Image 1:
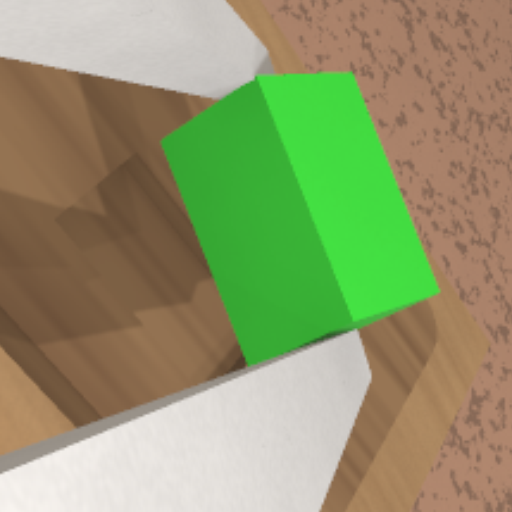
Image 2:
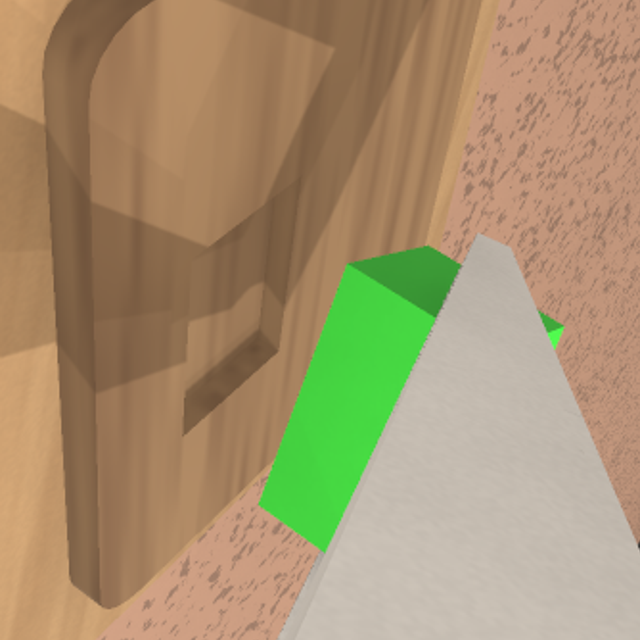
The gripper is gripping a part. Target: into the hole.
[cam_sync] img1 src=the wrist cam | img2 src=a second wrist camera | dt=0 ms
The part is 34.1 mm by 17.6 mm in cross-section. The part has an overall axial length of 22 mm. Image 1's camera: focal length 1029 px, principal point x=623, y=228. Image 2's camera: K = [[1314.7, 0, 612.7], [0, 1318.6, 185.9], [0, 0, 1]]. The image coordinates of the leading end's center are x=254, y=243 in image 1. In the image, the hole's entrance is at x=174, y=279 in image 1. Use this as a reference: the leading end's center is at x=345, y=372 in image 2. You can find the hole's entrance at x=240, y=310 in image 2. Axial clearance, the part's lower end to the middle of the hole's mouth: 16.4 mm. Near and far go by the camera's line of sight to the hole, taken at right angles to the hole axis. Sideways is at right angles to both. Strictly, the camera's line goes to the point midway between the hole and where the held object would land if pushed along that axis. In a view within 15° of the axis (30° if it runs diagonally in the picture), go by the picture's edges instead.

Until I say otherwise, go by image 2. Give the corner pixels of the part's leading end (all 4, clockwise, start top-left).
x=346, y=263, x=428, y=245, x=343, y=466, x=257, y=504
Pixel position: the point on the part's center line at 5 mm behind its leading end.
x=375, y=391
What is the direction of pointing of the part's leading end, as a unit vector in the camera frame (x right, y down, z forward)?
[-0.83, -0.45, 0.34]
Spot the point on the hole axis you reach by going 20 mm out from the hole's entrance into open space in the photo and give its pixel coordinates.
x=362, y=394
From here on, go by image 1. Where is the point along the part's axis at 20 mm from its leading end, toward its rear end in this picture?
x=344, y=193
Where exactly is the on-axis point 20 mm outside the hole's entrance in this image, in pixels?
x=271, y=243
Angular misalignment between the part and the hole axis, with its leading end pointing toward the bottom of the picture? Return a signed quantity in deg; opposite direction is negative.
6
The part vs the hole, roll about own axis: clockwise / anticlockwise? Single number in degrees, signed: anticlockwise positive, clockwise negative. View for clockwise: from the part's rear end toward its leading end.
-27
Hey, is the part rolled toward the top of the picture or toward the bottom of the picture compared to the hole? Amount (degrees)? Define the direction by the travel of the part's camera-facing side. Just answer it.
Up, 27°
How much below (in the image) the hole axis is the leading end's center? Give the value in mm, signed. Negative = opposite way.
-0.8
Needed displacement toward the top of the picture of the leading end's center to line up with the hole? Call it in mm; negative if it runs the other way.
-0.8
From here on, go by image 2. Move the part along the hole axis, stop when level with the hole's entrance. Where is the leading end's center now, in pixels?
x=244, y=304
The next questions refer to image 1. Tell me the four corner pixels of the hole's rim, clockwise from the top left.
x=54, y=219, x=136, y=152, x=274, y=329, x=213, y=407
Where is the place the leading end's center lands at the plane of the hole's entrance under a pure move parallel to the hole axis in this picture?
x=175, y=273
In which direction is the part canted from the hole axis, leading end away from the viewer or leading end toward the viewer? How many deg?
Away, 6°
